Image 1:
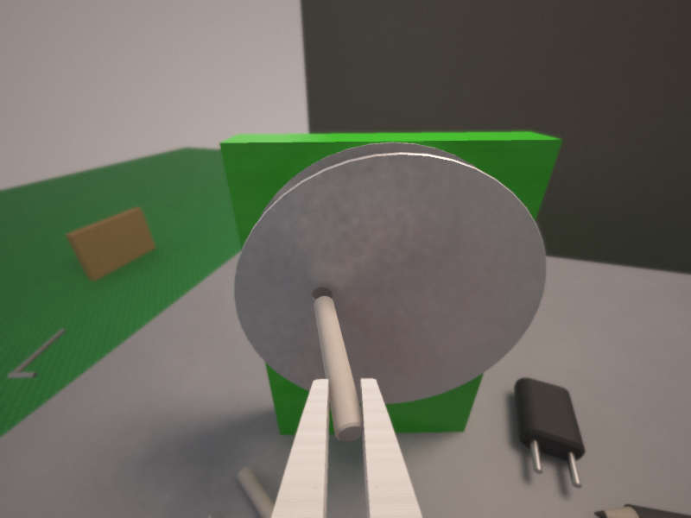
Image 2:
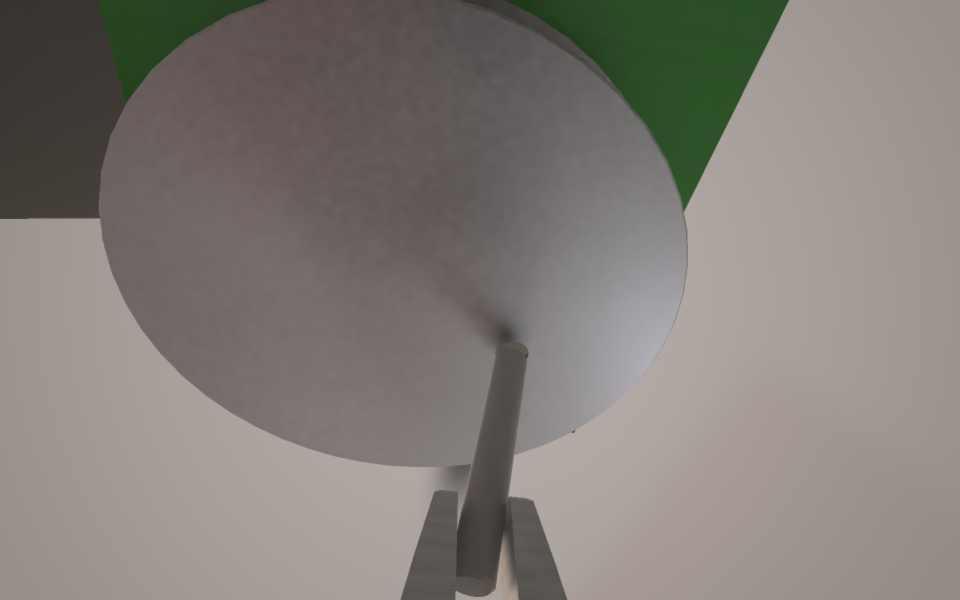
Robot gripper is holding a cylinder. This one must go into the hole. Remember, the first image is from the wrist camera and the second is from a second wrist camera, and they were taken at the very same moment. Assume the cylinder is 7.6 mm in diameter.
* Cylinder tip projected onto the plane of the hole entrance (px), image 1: [323, 298]

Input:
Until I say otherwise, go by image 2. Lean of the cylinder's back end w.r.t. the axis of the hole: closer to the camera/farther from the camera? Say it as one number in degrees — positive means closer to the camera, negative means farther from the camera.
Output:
+3

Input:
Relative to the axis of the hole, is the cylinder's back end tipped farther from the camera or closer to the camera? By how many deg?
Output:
Closer, 3°
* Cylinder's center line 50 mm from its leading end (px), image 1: [350, 430]

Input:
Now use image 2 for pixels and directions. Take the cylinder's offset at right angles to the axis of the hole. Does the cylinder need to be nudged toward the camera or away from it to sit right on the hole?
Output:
Away from it
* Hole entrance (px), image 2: [511, 353]
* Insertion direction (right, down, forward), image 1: [-0.01, -0.50, 0.86]
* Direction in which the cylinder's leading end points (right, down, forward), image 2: [0.17, -0.58, 0.79]
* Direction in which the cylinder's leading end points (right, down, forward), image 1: [-0.19, -0.50, 0.84]
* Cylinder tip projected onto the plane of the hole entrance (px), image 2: [510, 349]
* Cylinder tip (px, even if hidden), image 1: [323, 303]
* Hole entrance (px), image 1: [322, 295]

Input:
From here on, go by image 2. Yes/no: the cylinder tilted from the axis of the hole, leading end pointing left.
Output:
No

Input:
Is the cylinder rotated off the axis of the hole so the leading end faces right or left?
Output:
Right
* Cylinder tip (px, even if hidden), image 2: [511, 358]
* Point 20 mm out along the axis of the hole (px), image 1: [319, 331]
